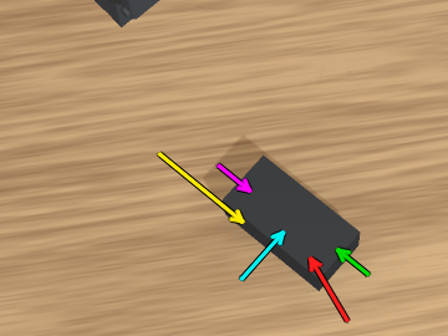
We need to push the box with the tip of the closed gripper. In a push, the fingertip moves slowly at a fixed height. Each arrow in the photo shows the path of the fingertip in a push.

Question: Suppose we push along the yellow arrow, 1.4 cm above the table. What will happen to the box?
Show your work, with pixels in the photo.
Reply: The push goes from (159, 154) to (242, 221).
In the photo, it goes mostly right.
The center of mass is at (291, 223).
The push's line passes below the center of mass.
Pushing right, below the center of mass, turns it counterclockwise.
Answer: It slides, and turns counterclockwise by about 10° (seen from above).
